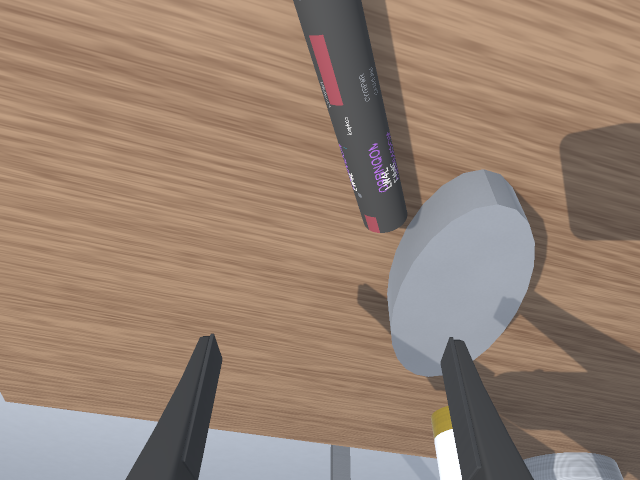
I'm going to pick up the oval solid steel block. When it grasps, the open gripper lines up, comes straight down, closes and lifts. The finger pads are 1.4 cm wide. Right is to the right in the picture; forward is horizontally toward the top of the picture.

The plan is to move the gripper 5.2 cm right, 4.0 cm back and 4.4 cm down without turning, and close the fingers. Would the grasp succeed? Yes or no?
Yes
